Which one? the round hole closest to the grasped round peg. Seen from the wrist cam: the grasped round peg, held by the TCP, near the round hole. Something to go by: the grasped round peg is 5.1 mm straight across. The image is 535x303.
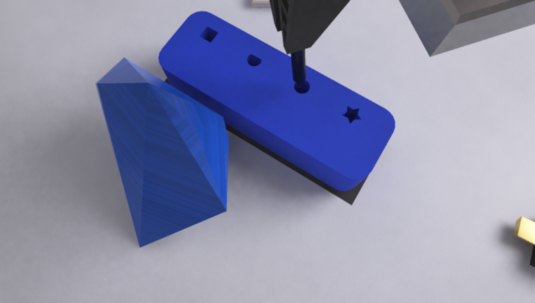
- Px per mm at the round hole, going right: 2.5
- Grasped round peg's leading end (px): (299, 77)

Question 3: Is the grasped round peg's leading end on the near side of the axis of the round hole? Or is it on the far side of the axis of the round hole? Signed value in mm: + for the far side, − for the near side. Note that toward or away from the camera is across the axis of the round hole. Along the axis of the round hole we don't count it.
-0.4
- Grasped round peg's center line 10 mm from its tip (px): (298, 61)
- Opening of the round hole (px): (301, 86)
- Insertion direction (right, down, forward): [0.00, 0.30, 0.95]
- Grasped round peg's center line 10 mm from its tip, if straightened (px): (301, 63)

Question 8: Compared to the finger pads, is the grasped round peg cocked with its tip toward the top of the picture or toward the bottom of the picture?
Down
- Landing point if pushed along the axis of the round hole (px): (297, 86)
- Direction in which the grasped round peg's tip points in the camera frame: [0.11, 0.38, 0.92]
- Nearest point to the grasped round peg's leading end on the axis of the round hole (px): (303, 77)

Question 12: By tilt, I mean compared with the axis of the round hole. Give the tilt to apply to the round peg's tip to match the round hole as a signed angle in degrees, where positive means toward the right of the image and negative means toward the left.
-8°

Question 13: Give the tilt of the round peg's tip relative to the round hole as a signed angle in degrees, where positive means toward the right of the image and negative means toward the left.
+8°
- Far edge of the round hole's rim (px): (303, 79)
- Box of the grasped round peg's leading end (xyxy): [292, 71, 305, 83]
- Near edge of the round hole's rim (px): (300, 93)
